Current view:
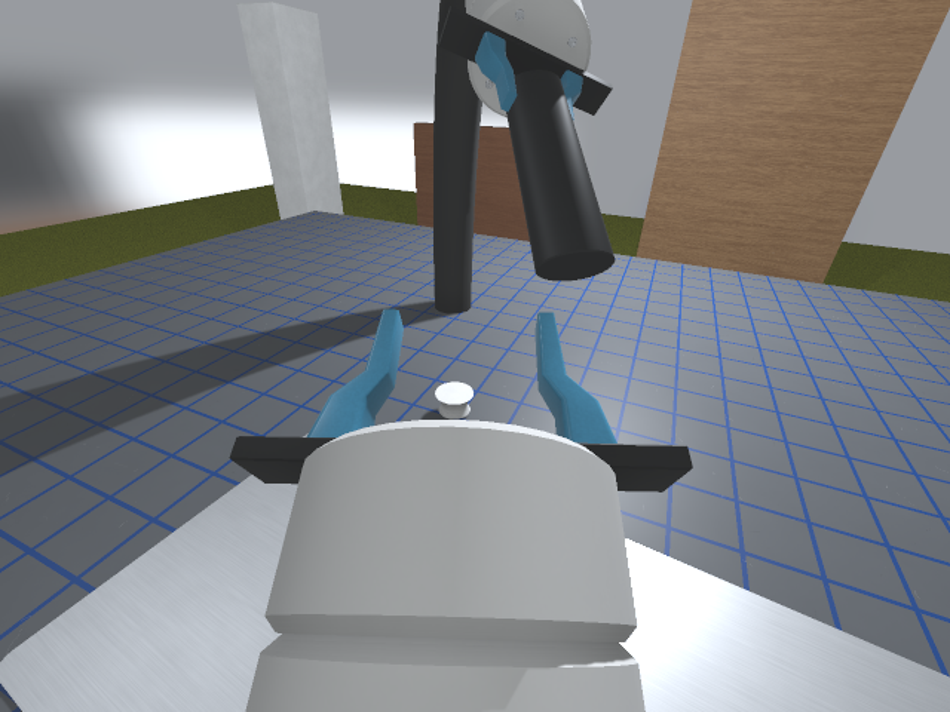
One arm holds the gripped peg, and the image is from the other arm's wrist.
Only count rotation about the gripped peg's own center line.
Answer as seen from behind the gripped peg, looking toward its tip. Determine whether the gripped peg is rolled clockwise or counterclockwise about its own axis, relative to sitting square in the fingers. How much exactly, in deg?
29° clockwise
